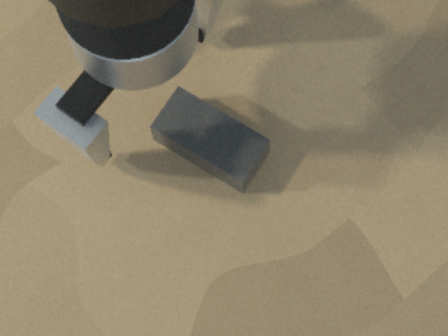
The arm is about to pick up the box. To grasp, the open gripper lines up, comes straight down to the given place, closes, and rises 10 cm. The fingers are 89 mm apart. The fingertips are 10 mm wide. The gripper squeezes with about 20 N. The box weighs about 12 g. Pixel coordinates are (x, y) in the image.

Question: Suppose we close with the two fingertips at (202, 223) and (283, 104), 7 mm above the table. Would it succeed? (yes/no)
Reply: yes
